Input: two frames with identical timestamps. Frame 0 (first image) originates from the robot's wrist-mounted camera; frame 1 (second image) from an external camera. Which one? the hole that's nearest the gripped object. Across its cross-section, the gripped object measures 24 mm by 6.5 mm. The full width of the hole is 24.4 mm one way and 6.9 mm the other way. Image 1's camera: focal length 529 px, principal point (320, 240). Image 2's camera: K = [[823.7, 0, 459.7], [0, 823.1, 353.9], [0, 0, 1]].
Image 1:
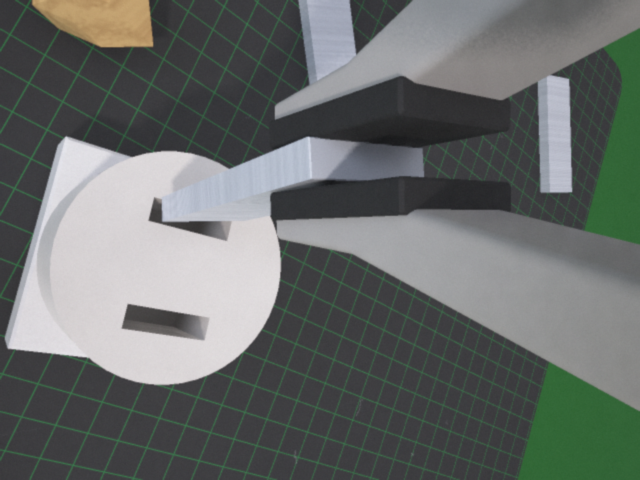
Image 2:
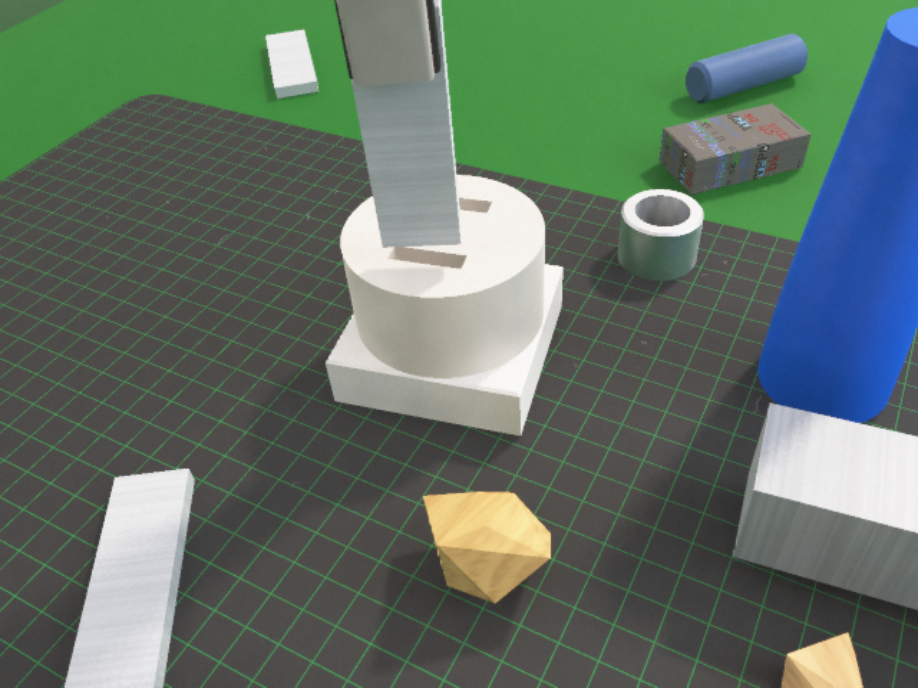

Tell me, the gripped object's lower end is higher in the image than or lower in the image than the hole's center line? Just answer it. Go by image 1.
Higher
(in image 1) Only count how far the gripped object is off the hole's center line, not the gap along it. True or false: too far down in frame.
False
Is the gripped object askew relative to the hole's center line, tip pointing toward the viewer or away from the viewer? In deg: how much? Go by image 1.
1 degree toward
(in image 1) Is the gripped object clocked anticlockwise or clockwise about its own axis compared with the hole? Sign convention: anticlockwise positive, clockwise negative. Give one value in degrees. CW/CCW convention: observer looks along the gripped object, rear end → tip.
+15
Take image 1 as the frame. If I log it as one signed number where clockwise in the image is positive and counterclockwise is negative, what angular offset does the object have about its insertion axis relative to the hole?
-15°
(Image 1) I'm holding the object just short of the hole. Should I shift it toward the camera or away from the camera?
I should shift it toward the camera.
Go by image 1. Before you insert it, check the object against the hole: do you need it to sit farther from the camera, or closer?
Closer
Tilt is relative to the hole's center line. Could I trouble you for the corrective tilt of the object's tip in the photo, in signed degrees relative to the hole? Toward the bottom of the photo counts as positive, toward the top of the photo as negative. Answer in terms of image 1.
-3°
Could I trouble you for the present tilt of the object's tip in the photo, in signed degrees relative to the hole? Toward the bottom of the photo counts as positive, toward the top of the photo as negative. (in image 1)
+3°
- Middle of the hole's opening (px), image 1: (192, 220)
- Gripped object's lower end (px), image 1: (204, 209)
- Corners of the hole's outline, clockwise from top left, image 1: (154, 196), (232, 219), (227, 241), (148, 220)
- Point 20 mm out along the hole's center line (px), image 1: (218, 217)
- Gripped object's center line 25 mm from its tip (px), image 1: (243, 198)
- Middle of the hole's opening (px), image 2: (427, 257)
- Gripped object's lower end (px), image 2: (422, 239)
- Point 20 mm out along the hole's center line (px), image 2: (421, 203)
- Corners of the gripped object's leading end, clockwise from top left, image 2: (384, 234), (461, 231), (461, 245), (382, 248)
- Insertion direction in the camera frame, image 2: [0.06, 0.71, 0.70]
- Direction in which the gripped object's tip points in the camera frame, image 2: [0.07, 0.67, 0.74]
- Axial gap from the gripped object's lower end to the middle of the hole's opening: 8.8 mm
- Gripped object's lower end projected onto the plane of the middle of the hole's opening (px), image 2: (424, 262)
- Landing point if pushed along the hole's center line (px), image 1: (193, 211)
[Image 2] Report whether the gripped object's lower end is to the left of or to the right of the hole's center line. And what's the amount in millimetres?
0.9 mm left
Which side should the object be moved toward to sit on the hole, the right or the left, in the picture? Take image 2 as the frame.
right
